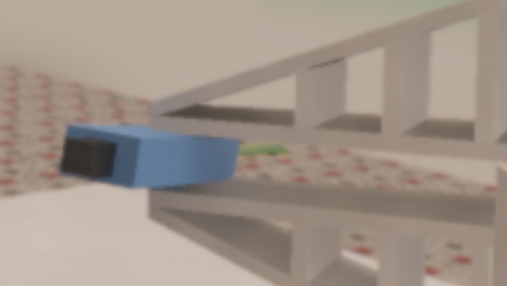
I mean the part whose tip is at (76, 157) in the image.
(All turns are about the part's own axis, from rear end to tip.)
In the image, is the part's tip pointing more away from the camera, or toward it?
Toward
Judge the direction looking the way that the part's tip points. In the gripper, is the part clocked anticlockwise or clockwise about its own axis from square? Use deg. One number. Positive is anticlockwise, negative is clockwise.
6
